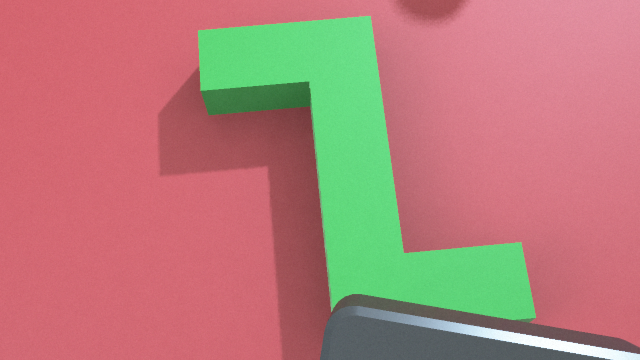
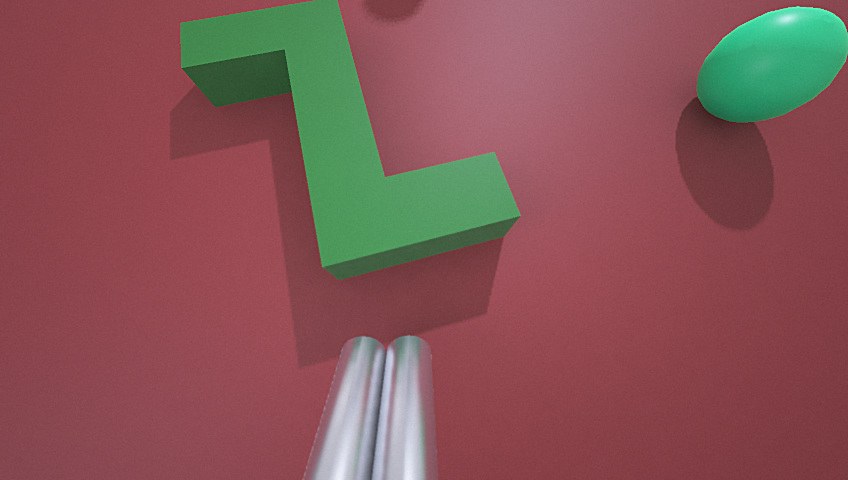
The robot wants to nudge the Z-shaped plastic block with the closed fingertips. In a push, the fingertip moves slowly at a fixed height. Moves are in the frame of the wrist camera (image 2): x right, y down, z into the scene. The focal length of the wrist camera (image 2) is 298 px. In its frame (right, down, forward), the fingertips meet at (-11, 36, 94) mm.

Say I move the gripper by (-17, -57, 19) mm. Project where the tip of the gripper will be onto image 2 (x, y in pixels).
(348, 184)

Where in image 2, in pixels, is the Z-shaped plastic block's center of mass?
(337, 126)

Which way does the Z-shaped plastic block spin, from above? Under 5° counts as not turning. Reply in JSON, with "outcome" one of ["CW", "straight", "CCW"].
{"outcome": "straight"}
